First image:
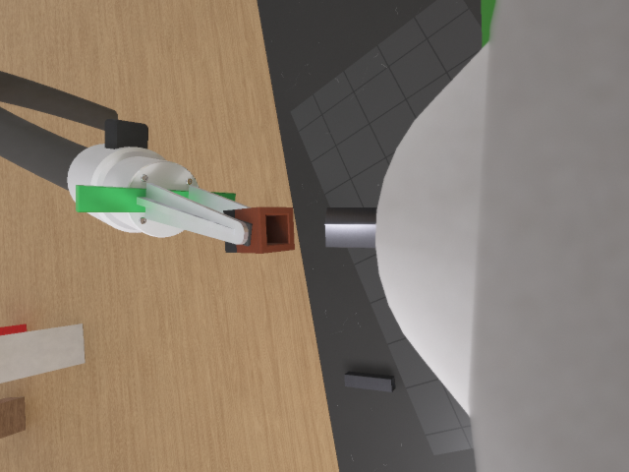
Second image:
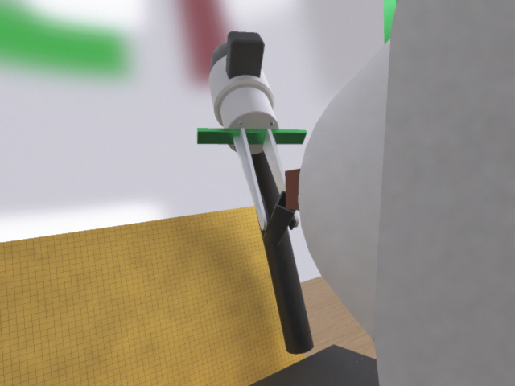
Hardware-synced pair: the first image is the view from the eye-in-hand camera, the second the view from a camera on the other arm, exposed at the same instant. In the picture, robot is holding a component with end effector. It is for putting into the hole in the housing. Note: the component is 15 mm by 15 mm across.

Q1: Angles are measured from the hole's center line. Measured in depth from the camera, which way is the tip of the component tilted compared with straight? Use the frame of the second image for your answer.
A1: Toward the camera

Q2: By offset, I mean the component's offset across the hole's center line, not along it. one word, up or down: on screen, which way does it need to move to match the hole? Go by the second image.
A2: up

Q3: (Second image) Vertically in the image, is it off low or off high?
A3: Low

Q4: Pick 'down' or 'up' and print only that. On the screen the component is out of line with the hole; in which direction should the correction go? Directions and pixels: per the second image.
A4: up

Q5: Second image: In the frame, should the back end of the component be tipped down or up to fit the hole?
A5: up

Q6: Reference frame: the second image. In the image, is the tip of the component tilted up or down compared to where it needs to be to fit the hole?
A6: up
